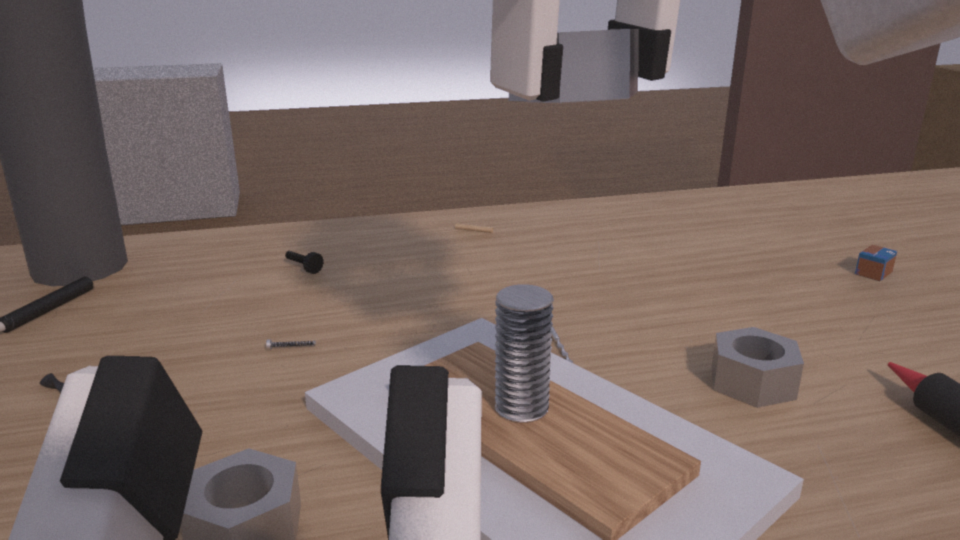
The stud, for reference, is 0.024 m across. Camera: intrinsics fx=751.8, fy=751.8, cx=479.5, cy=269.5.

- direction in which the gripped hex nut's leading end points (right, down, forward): [0.05, 0.96, 0.29]
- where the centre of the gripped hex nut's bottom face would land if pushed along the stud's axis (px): [563, 326]
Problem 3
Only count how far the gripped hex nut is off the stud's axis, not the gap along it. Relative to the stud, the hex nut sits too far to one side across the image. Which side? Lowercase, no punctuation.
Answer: right
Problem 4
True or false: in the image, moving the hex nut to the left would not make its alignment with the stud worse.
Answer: True
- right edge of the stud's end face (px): [551, 296]
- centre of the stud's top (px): [524, 295]
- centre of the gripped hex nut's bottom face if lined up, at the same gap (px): [529, 83]
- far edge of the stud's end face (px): [525, 284]
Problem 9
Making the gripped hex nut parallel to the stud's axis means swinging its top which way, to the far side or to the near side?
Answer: near side
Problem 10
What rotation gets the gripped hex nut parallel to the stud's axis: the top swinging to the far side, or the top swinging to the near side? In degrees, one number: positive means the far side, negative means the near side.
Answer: -6
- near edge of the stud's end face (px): [523, 307]
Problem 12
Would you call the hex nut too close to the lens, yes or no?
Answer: Yes
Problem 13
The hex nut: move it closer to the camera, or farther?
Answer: Farther
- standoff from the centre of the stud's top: 0.0846 m
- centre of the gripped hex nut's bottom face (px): [574, 97]
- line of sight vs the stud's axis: 64 degrees
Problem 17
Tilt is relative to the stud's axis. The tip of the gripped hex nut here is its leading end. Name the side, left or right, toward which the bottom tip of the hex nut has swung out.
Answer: right
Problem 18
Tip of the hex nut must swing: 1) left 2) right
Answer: 1
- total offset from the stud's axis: 0.0296 m
